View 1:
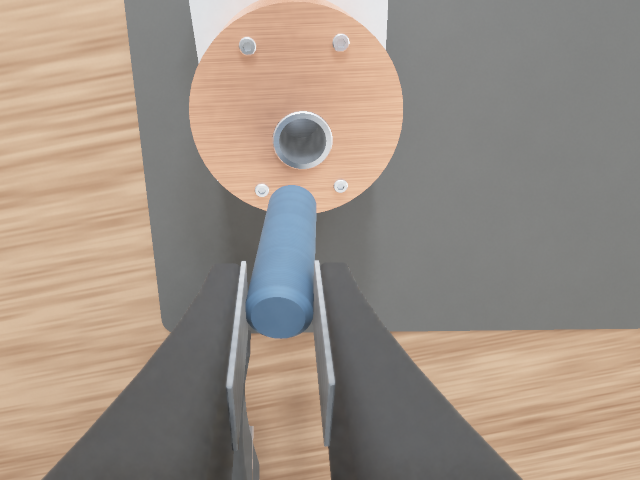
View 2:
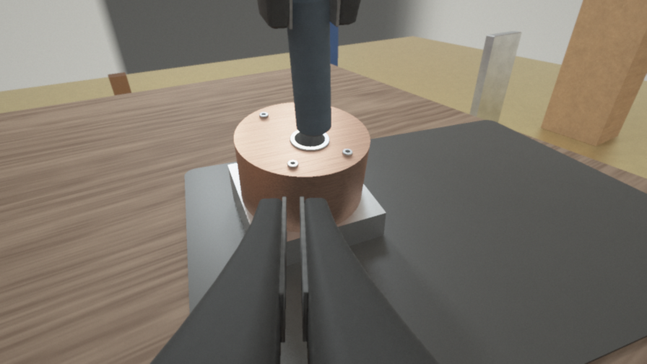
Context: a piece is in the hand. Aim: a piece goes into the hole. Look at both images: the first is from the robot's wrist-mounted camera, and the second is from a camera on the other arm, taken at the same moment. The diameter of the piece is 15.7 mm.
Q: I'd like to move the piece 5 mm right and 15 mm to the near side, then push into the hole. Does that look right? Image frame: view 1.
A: Not yet. Swing the piece's tail end 4.9° right, pivoting on its tip. Then make that move, and guide it straight in.
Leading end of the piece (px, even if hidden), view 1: (292, 204)
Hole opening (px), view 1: (302, 141)
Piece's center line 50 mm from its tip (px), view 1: (280, 302)
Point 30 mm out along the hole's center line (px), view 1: (307, 178)
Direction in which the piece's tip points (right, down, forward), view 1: [0.01, -0.53, 0.85]
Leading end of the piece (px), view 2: (314, 129)
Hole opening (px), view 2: (309, 138)
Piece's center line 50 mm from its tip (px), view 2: (307, 8)
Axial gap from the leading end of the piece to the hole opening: 15 mm
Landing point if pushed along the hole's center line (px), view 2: (313, 157)
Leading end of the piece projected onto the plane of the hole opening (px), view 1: (291, 184)
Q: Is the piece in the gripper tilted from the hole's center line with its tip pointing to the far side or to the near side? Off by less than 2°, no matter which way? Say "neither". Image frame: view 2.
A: neither
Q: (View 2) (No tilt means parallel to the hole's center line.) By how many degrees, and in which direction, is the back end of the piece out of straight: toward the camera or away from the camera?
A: 1.5°, toward the camera
